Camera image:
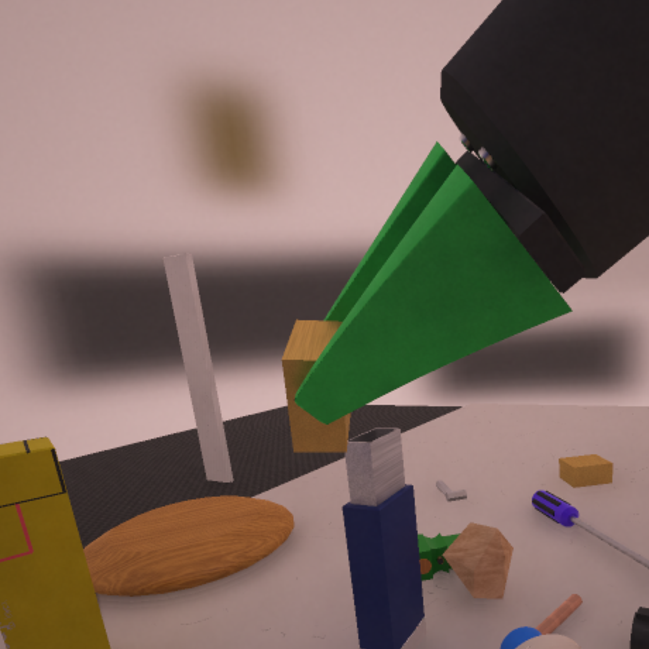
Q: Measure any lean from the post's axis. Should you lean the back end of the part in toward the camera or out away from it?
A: away
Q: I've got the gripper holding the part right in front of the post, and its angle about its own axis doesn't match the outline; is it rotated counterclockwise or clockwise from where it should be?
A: It's rotated 28° counterclockwise from where it should be.
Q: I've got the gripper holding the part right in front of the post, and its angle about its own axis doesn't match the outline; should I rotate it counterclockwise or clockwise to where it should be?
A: Rotate it 28° clockwise.
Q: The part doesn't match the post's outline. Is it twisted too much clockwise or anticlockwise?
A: anticlockwise
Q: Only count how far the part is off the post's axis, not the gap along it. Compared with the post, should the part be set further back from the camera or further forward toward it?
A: Further back
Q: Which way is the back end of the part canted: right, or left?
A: It's canted right.
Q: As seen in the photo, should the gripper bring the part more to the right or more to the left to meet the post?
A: It should bring it more to the right.
